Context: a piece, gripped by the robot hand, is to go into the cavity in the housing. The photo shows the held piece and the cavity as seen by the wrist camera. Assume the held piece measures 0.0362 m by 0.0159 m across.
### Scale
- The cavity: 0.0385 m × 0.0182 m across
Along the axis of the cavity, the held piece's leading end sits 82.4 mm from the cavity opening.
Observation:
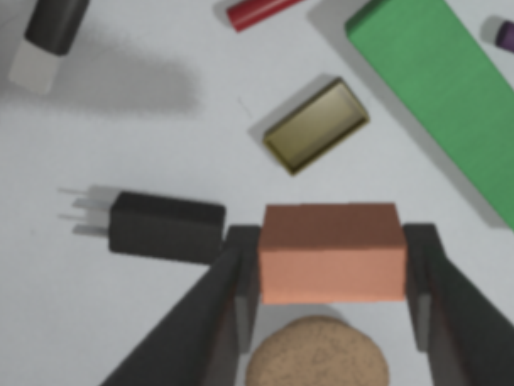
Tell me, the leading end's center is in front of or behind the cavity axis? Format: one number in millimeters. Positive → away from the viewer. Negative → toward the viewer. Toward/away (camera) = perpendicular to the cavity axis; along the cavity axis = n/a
-0.3
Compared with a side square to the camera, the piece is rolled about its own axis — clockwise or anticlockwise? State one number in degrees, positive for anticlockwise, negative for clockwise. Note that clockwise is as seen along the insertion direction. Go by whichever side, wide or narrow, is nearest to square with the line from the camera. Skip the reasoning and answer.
-2
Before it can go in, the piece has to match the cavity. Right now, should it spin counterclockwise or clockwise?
counterclockwise
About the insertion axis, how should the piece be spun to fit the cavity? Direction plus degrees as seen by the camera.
CCW 36°
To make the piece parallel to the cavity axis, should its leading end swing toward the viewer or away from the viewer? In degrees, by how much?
2 degrees toward
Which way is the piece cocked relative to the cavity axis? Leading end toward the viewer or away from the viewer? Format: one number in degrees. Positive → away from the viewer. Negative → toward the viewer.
2
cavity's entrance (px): [316, 131]
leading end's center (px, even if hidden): [330, 227]
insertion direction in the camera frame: [-0.03, -0.43, 0.90]
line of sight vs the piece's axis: 26 degrees
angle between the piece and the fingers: 1 degree
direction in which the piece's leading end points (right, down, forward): [-0.01, -0.39, 0.92]
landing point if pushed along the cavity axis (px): [323, 130]
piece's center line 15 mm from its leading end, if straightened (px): [332, 254]
